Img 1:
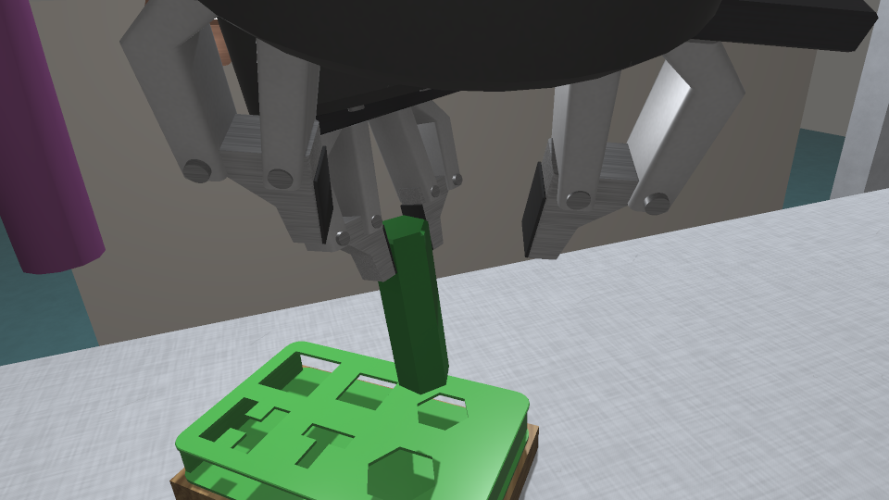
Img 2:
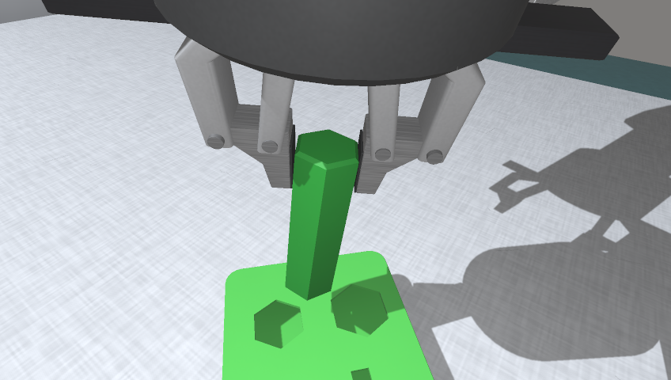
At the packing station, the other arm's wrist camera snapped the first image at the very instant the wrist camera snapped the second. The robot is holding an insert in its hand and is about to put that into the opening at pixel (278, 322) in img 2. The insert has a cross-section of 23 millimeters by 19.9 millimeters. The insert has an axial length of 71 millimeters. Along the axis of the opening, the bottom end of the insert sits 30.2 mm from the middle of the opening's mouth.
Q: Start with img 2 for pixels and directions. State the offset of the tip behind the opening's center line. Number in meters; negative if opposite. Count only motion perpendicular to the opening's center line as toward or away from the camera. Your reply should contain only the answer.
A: 0.0014
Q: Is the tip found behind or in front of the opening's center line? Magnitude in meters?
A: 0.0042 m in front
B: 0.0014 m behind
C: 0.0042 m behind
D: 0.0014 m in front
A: B
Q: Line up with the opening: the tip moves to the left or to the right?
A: Left
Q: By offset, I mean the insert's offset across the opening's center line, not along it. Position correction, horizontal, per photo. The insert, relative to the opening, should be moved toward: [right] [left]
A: Left
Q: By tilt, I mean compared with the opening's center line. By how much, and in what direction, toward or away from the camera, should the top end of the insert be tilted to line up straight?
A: 2° away from the camera
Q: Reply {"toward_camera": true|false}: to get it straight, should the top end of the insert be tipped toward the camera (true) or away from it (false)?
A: {"toward_camera": false}
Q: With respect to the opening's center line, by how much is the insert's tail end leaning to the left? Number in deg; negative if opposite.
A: -5
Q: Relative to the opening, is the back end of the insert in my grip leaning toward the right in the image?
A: Yes
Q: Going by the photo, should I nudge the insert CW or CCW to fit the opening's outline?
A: Nudge it 13° CCW.
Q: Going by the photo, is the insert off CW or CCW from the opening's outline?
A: It's off 13° CW.
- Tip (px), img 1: (424,377)
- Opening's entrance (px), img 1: (442,410)
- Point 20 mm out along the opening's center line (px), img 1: (440,375)
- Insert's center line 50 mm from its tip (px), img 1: (407,277)
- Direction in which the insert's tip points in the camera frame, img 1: [0.12, 0.88, 0.47]
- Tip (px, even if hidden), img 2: (308,279)
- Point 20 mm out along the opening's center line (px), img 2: (275,299)
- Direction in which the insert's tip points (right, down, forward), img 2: [-0.13, 0.76, 0.64]
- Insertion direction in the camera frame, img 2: [-0.04, 0.78, 0.63]
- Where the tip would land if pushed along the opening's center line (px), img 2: (309,316)
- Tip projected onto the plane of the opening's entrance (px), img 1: (428,432)
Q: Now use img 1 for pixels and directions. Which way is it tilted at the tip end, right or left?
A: right
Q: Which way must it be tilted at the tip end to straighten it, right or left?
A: left
